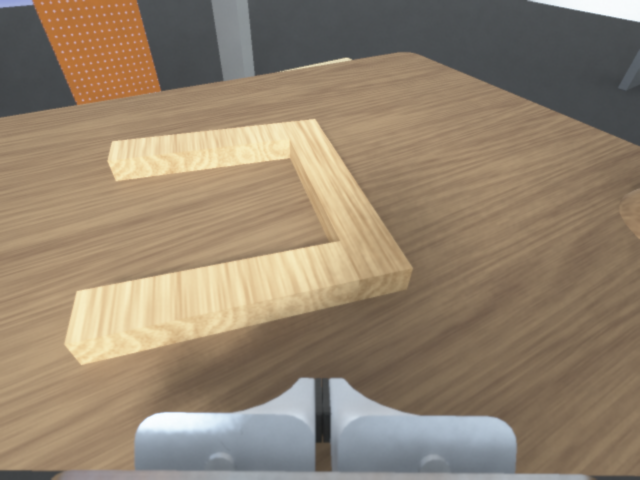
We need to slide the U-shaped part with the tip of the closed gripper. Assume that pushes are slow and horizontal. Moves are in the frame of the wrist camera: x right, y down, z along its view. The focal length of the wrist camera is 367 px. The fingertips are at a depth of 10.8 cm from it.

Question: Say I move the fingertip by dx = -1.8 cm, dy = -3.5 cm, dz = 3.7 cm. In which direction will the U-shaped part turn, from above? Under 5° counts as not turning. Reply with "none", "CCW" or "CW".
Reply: none

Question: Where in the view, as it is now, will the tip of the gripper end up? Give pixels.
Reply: (275, 263)

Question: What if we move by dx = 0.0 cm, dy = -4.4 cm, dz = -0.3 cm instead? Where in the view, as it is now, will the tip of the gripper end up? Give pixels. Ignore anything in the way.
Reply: (321, 238)

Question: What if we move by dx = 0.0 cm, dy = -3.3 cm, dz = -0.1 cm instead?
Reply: (321, 276)
